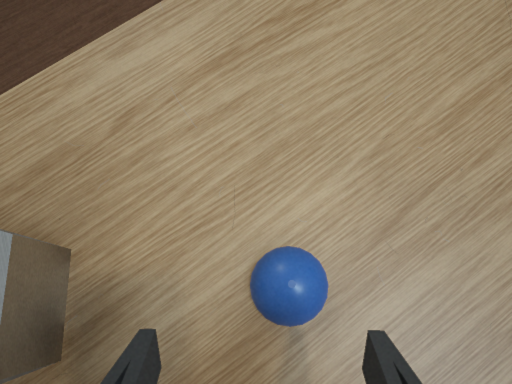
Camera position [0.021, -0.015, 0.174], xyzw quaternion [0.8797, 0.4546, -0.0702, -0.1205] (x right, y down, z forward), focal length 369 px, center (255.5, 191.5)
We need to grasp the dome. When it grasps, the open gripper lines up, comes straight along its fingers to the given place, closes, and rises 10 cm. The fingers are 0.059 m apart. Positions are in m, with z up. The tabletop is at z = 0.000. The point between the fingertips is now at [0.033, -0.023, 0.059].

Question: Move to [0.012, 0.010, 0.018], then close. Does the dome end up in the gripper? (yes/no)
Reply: no

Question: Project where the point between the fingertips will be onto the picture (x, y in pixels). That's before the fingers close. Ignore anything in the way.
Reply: [295, 242]

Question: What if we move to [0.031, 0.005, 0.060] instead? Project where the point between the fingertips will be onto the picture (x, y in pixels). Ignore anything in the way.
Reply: [332, 285]

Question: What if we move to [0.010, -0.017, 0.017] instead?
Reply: [240, 278]

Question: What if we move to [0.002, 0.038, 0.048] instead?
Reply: [349, 163]

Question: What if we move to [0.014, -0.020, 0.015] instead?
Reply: [239, 290]

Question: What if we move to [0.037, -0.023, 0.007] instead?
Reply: [267, 341]

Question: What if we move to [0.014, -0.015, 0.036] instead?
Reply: [248, 282]

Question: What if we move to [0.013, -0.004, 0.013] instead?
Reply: [269, 266]
